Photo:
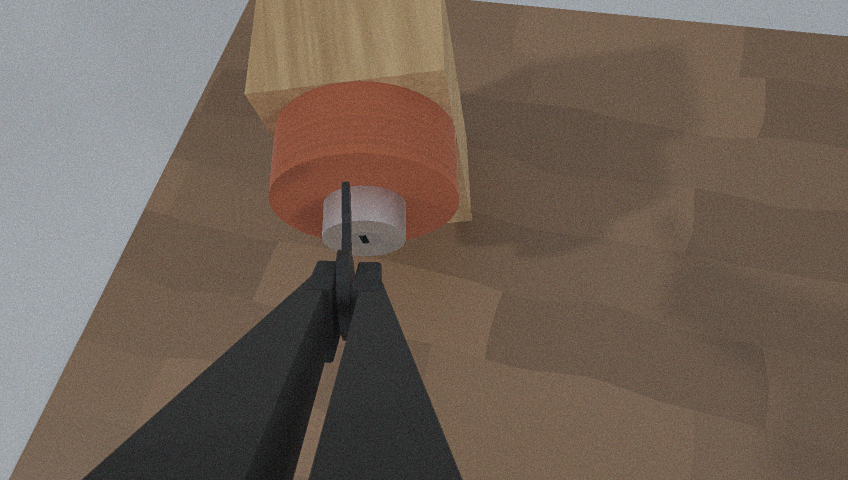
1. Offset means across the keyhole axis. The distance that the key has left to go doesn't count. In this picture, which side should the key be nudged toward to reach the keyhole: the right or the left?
It should be nudged toward the right.

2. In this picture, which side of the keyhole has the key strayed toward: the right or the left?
It has strayed toward the left.

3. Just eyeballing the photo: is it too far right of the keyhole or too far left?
It's too far left.

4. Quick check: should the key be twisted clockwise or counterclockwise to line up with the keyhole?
counterclockwise

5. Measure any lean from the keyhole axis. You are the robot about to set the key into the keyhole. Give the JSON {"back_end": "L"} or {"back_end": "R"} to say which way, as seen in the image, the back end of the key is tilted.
{"back_end": "R"}

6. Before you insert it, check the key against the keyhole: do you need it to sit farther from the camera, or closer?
Farther

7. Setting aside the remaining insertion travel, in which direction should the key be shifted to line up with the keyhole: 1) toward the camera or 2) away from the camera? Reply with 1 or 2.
2

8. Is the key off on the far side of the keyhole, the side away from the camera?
No

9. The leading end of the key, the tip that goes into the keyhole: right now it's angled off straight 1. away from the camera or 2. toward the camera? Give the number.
1
